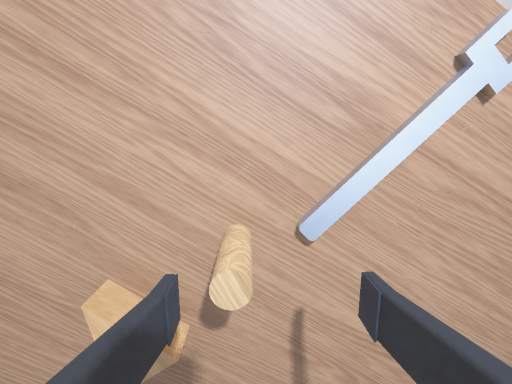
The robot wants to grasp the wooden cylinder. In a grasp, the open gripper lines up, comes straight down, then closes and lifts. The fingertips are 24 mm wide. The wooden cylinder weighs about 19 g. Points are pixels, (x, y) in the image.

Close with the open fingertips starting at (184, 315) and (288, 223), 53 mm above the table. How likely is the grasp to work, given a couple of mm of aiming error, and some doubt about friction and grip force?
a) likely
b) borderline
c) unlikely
a
